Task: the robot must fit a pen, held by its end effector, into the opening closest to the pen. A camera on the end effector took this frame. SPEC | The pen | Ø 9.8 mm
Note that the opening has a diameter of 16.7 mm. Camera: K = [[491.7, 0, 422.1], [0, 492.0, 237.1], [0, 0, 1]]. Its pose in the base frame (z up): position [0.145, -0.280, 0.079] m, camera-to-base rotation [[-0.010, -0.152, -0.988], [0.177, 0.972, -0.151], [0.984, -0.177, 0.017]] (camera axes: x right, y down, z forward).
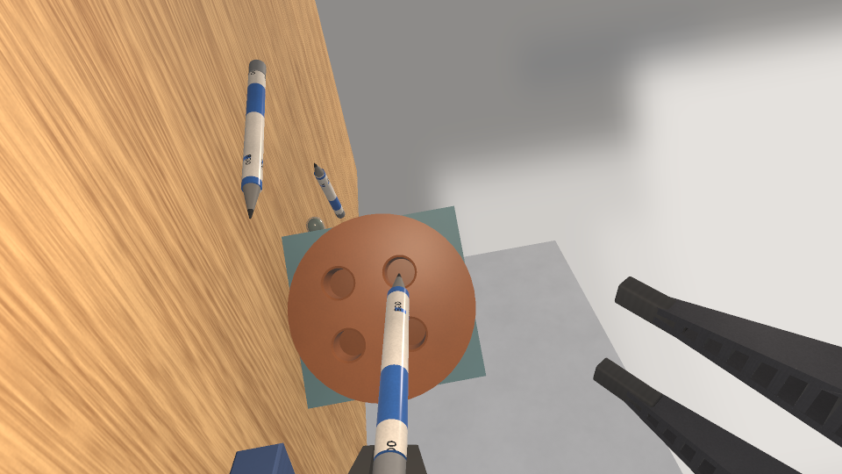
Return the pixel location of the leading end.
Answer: (399, 274)
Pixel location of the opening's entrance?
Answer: (399, 272)
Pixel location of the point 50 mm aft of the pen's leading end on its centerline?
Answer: (396, 341)
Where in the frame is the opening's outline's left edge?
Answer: (384, 272)
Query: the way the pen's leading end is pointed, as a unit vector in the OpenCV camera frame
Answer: [-0.02, -0.45, 0.89]
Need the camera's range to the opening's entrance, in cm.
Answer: 27.0 cm
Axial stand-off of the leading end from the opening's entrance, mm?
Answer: Can't tell exactly when looking along the axis: about 15 to 43 mm. A side view would settle it.
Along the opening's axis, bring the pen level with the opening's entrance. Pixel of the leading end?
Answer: (402, 275)
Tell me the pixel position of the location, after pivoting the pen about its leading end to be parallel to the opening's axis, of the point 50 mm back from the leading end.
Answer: (392, 271)
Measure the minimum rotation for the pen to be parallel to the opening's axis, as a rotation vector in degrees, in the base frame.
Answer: [0, -5, -32]
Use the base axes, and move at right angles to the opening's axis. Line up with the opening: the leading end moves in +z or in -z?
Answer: -z
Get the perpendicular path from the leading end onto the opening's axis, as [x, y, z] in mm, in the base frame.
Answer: [0.1, -2.0, -1.1]
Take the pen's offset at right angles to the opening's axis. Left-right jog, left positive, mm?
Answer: 1.5 mm
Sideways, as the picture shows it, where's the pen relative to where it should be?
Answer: Too far right
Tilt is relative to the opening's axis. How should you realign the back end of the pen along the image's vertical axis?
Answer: Tilt it up
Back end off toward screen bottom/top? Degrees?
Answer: Toward screen bottom, 32°
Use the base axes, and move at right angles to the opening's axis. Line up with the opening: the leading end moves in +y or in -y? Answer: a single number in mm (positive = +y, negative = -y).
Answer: -2.0
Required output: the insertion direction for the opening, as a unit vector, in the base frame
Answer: [-1.00, -0.06, 0.00]
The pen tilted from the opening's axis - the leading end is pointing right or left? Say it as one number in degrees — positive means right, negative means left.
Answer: -1
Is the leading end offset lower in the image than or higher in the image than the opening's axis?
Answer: lower
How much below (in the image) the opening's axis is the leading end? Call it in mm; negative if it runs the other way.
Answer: +1.8
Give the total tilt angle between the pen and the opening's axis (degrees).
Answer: 32°
